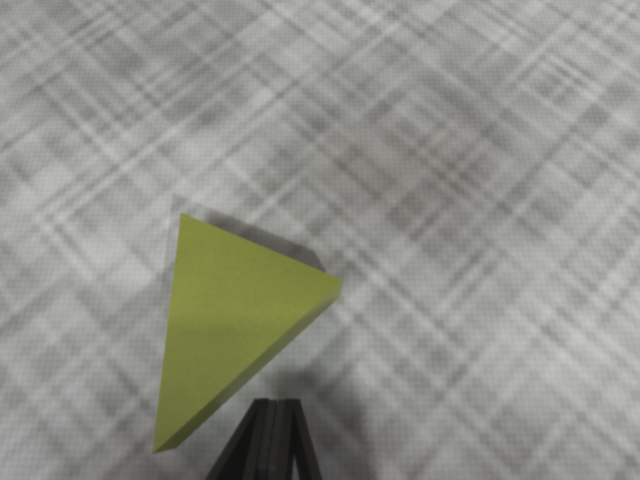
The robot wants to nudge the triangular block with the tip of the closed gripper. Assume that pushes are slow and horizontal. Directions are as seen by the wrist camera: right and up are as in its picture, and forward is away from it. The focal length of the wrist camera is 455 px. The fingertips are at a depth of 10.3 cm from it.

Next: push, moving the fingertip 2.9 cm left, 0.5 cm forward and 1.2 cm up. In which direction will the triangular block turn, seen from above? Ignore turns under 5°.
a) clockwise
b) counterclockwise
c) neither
a
